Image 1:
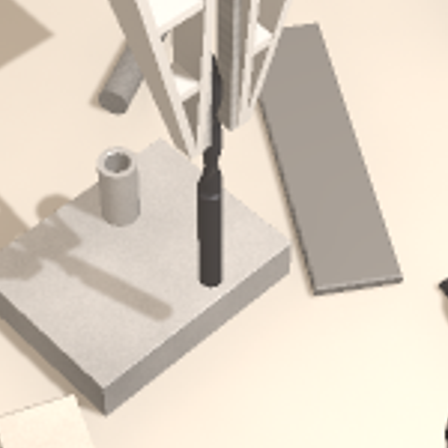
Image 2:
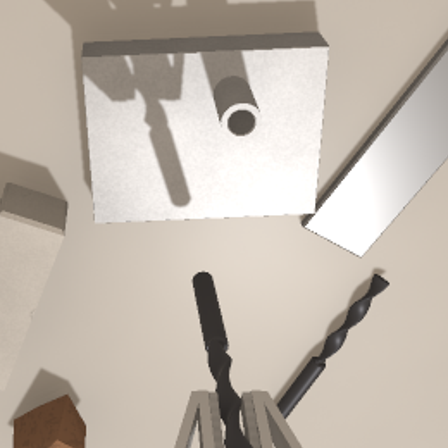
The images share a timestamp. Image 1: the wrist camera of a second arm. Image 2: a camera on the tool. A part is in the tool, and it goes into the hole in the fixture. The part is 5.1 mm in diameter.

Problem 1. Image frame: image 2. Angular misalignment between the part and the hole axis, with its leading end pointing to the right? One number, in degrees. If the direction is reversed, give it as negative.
-2
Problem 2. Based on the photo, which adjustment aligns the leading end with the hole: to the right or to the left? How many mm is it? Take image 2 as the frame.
16.7 mm right
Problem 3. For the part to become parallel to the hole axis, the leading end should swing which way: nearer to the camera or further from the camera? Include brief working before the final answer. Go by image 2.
Leading end at (202, 279)
50 mm back along its center line: (232, 418)
If it were straight, that would be at (225, 427)
The difference has a component of 6.5 px nearer to the camera
At about 3.87 px/mm, that's 6.5 / 3.87 = 1.7 mm
Its rear end leans asin(1.7 / 50) = 2° that way, so its leading end points further from the camera
So: Nearer
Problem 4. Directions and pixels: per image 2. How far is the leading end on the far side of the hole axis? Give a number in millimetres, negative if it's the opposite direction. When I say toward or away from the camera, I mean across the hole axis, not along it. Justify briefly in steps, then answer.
Image 2: leading end at (202, 279), hole at (241, 122)
Image 1: leading end at (210, 279), hole at (117, 161)
Let g be the gap along the axis, d the offset away from image 2's camera, and s the offset to the right in image 2
s ≈ -16.7 mm
In image 2 it looks 32.8 mm out along the axis: 0.41 g + 0.91 d + 0.11 s = 32.8
In image 1 it looks -25.9 mm out along the axis: 0.66 g - 0.48 d + 0.58 s = -25.9
Solving: g = 2.3 mm, d = 37.0 mm
So: 37.0
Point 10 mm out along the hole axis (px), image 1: (114, 131)
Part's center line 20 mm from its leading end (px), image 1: (210, 215)
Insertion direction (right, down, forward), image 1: [0.03, 0.58, 0.81]
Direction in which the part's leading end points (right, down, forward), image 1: [0.03, 0.62, 0.78]
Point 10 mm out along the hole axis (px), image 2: (247, 141)
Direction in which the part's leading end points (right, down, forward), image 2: [-0.04, -0.48, 0.87]
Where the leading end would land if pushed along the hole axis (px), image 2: (201, 274)
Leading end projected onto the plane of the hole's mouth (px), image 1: (210, 286)
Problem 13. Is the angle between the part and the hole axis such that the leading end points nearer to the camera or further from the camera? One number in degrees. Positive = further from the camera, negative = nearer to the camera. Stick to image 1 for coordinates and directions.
-3
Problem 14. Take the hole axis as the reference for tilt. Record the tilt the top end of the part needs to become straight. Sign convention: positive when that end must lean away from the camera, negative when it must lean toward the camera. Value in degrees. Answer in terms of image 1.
-3°
